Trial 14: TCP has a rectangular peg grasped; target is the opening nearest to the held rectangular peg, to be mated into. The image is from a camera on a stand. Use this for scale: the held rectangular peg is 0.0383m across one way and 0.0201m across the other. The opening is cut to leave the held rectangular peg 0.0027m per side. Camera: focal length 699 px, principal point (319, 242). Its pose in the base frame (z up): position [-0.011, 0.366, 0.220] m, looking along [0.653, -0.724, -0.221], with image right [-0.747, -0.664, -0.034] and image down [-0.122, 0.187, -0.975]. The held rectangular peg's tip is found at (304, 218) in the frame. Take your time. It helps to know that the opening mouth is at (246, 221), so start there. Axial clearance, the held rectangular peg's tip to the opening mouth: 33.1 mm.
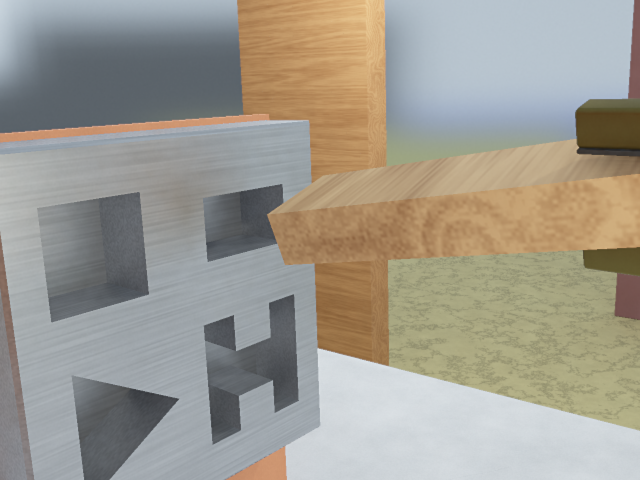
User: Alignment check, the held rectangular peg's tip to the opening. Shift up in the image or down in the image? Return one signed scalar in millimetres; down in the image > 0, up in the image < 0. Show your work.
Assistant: Tip at (304, 218), opening at (246, 221)
Gap along the axis ≈ 33.1 mm
Pushed straight in, it lands at (245, 210)
Its miss has a component of 10.5 px up in the image
Scale that way ≈ 2.44 px/mm
Offset = 10.5 / 2.44 = 4.3 mm
Answer: 4.3

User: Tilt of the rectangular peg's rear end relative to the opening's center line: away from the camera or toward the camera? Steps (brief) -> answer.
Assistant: If it were straight, the rectangular peg would be seen about 48° from end-on
It's seen about 52° from end-on
Its rear end leans 52 - 48 = 4° away from the camera, so its tip points toward the camera
Answer: Away

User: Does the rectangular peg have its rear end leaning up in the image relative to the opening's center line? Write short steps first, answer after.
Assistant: Tip at (304, 218)
50 mm back along its center line: (421, 206)
If it were straight, that would be at (415, 233)
The difference has a component of 27.7 px up in the image
At about 3.0 px/mm, that's 27.7 / 3.0 = 9.2 mm
Its rear end leans asin(9.2 / 50) = 11° that way, so its tip points down in the image
Answer: Yes

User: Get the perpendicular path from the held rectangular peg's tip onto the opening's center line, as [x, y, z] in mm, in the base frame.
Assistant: [0.0, -0.3, -4.5]

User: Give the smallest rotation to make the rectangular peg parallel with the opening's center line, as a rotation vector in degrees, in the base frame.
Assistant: [0, -9, -6]

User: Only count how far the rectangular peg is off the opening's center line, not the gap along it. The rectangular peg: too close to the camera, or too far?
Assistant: Too close

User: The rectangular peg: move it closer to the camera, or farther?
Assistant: Farther

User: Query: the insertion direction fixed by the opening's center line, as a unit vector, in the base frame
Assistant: [1.00, 0.00, 0.00]

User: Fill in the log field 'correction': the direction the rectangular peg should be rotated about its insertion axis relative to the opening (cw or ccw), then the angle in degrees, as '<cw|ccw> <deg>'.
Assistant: cw 15

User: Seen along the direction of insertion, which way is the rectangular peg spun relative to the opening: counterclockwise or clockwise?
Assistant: It's spun counterclockwise.

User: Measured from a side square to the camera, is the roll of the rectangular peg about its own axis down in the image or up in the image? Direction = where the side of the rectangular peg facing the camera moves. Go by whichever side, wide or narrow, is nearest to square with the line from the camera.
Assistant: Down

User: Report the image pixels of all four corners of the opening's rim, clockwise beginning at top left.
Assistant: (202, 198), (282, 183), (285, 241), (207, 262)

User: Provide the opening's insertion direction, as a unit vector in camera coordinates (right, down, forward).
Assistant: [-0.75, -0.12, 0.65]

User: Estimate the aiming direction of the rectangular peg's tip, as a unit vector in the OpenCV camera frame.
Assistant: [-0.80, 0.06, 0.60]

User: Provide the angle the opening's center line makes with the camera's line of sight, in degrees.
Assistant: 43 deg

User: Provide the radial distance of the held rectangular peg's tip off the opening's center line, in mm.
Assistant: 4.6 mm
